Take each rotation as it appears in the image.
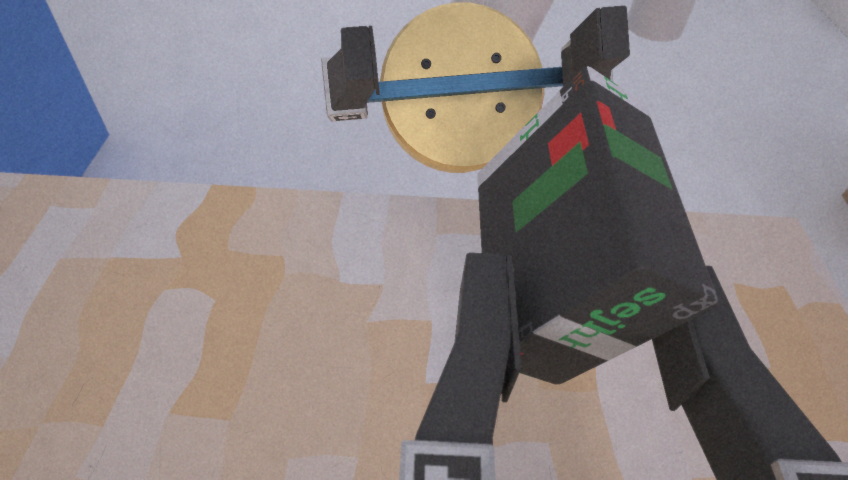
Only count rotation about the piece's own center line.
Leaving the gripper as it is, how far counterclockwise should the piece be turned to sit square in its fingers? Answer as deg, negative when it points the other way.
30
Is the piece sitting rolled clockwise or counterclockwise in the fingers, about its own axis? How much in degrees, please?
Clockwise, 30 deg
